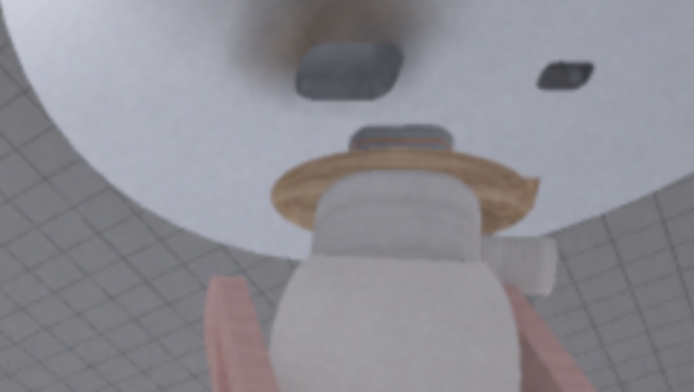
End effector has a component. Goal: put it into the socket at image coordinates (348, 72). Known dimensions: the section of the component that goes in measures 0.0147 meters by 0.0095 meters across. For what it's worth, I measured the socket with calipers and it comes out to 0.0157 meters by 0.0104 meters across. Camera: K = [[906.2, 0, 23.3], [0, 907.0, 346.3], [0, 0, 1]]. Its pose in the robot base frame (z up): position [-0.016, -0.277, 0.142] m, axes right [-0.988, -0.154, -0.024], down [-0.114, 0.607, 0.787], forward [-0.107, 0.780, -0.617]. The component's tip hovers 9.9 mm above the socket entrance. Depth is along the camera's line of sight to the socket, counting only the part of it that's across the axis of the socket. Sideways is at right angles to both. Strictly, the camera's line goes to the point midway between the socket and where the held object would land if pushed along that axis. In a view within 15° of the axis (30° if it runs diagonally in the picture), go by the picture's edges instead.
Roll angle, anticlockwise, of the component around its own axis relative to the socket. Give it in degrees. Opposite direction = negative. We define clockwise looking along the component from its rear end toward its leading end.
13
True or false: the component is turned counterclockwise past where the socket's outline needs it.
True
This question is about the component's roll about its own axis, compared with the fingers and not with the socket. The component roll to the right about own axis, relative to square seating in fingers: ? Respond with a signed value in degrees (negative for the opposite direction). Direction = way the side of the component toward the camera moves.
-13
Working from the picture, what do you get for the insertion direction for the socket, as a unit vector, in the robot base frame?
[0.00, 0.00, -1.00]
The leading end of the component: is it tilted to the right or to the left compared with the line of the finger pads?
right
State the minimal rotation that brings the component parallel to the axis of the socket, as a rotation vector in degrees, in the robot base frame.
[3, -15, 0]
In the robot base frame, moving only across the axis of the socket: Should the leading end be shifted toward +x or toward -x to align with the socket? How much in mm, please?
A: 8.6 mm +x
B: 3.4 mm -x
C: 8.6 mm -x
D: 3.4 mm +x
A
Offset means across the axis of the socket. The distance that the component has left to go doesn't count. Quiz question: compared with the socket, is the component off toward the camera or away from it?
Away from it
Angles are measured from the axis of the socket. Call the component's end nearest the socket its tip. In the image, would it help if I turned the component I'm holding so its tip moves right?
No
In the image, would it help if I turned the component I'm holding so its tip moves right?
No
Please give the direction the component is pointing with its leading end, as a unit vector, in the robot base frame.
[-0.26, -0.04, -0.97]
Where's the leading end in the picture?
[399, 148]
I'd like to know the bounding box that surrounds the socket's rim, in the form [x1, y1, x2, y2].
[294, 42, 404, 100]
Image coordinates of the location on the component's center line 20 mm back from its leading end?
[393, 238]
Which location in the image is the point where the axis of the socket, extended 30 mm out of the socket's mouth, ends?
[392, 207]
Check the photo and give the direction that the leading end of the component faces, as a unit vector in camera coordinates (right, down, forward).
[0.28, -0.76, 0.59]
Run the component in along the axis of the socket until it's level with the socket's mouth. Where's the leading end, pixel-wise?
[385, 108]
